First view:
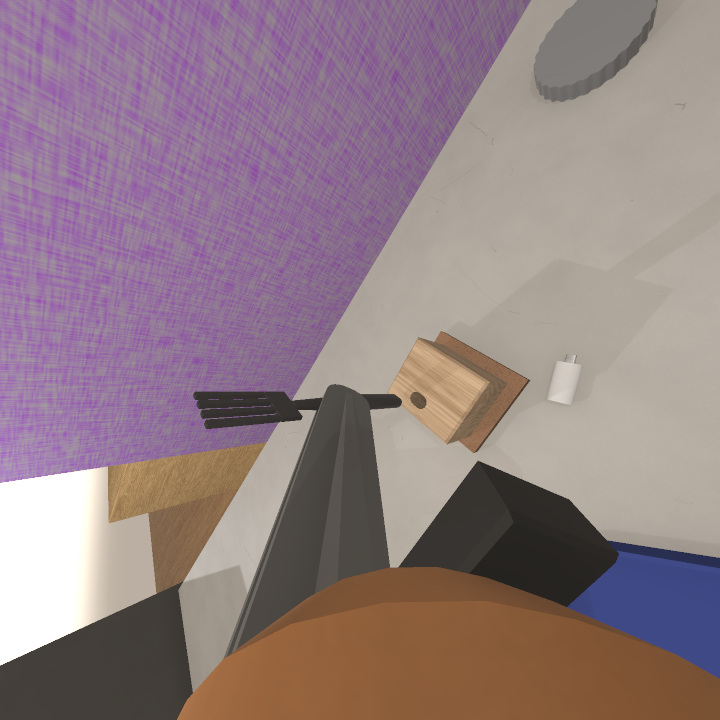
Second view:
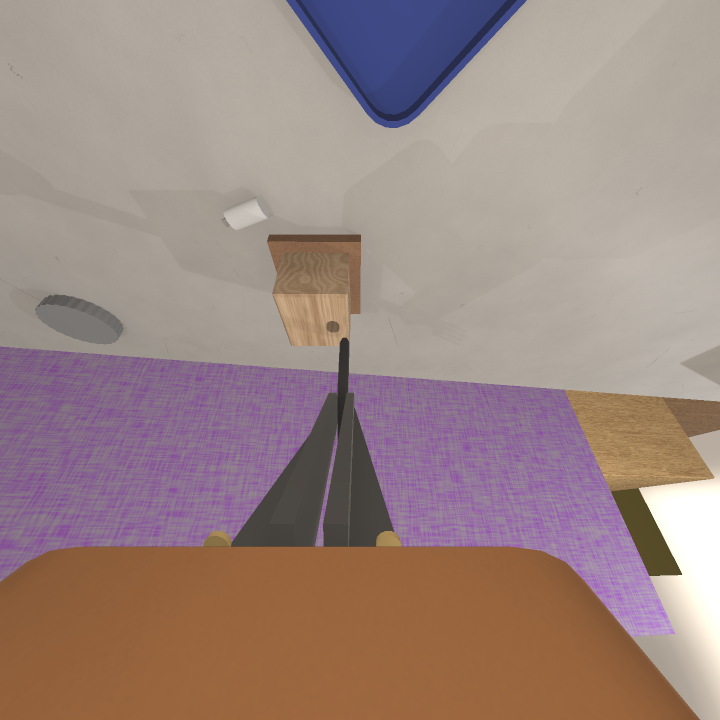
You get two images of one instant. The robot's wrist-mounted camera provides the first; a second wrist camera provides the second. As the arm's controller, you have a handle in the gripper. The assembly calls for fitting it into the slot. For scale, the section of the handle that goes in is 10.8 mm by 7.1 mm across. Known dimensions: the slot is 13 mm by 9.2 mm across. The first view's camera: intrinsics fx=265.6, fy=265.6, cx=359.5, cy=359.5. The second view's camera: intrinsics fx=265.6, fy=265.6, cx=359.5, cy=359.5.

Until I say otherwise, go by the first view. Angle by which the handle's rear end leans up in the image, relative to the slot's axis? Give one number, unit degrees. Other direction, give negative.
0
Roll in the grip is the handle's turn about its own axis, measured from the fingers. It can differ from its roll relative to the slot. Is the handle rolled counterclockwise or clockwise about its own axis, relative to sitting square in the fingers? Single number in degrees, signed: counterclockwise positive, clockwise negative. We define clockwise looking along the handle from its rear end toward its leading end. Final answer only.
0
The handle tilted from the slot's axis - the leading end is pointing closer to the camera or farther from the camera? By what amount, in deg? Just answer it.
0 deg
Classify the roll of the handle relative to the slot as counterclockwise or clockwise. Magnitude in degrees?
0 deg
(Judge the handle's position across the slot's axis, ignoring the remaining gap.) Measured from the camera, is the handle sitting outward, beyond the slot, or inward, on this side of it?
Outward
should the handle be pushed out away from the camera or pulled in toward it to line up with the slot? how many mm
pulled in toward the camera, 14 mm
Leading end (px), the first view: (398, 400)
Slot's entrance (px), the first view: (418, 400)
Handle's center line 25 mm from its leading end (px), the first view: (376, 401)
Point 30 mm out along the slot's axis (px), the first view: (392, 401)
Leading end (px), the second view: (344, 340)
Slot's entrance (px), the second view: (332, 327)
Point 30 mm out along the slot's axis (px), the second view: (330, 362)
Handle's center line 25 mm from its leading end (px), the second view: (343, 368)
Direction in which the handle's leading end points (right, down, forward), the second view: [0.00, -0.84, 0.53]
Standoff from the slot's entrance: 0.4 cm
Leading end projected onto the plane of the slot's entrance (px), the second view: (344, 336)
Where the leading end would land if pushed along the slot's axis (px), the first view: (401, 400)
